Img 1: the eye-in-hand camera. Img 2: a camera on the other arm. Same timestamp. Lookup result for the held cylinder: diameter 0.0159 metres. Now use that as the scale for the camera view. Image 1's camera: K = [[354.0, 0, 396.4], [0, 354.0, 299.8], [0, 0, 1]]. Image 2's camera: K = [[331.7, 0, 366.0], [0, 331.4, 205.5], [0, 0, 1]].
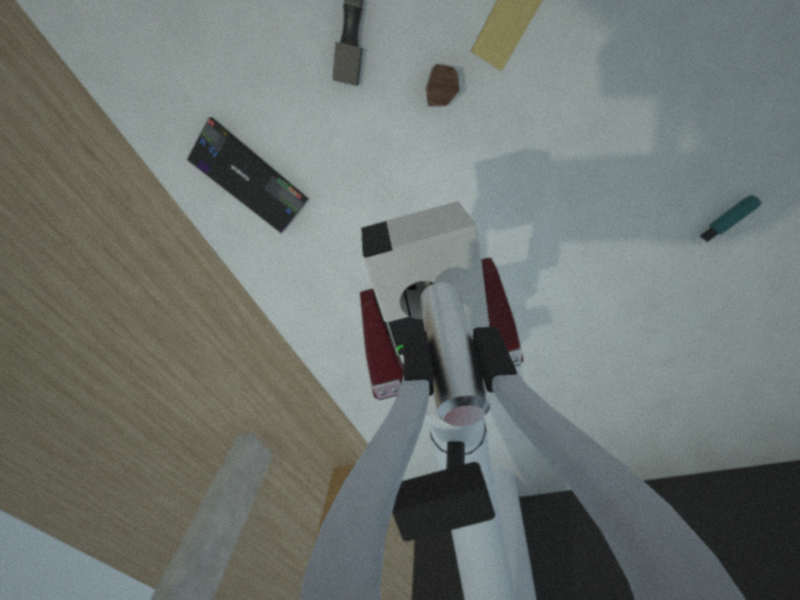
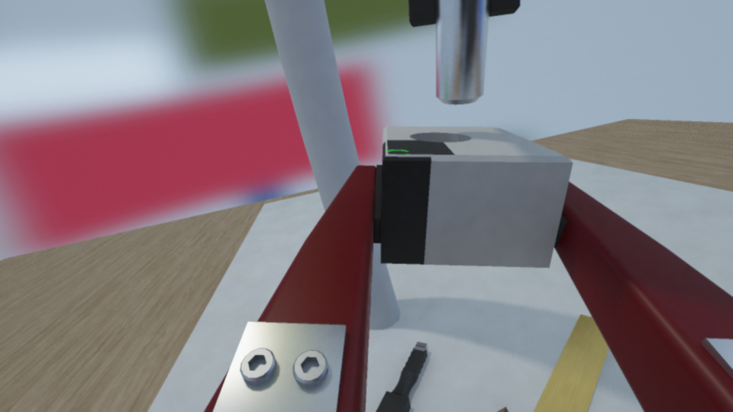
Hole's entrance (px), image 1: (422, 300)
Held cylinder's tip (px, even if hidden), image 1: (439, 294)
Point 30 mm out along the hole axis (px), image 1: (435, 344)
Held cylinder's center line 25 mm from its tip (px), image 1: (449, 341)
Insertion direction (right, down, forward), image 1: [-0.10, -0.55, 0.83]
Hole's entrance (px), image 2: (440, 137)
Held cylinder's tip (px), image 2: (459, 100)
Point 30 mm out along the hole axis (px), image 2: (447, 37)
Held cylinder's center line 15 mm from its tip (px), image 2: (460, 53)
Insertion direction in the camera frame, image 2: [0.00, 0.93, 0.36]
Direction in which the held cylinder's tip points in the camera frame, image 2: [0.10, 0.87, 0.48]
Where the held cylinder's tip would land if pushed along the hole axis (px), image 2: (456, 133)
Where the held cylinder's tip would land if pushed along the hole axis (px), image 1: (434, 280)

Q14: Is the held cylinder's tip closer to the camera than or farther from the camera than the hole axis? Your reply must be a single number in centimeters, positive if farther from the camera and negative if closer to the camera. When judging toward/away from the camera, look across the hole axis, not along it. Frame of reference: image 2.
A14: 0.97

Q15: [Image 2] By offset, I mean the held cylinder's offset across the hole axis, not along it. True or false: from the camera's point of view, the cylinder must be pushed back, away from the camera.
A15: False

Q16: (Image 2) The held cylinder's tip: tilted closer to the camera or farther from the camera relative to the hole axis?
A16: Farther

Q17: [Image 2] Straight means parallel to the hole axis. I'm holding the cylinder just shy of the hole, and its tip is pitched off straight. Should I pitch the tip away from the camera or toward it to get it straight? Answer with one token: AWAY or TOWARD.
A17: TOWARD

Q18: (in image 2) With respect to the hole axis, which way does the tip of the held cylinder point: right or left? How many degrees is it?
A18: 4 degrees right
